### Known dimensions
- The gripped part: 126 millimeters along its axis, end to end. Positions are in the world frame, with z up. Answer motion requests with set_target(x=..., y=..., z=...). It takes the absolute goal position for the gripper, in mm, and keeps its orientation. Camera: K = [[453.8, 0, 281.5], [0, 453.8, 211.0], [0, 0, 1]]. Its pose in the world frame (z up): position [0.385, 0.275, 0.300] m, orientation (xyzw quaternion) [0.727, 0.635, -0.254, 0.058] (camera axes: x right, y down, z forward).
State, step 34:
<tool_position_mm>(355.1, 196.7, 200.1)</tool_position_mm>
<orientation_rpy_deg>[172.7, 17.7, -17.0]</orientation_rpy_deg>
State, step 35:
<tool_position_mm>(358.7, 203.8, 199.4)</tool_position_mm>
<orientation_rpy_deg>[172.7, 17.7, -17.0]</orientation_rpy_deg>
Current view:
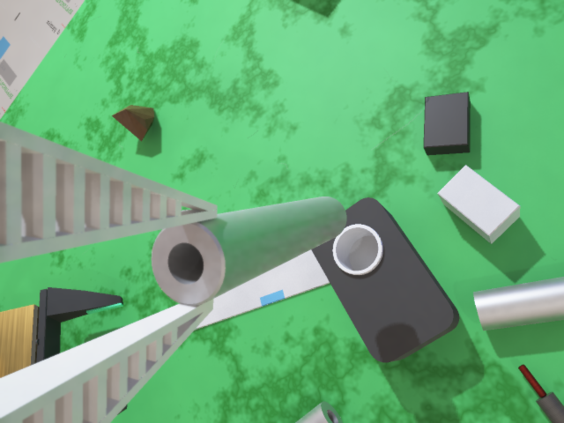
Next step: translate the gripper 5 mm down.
set_target(x=358.7, y=203.8, z=194.4)
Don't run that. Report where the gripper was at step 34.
(355.1, 196.7, 200.1)
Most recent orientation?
[172.7, 17.7, -17.0]
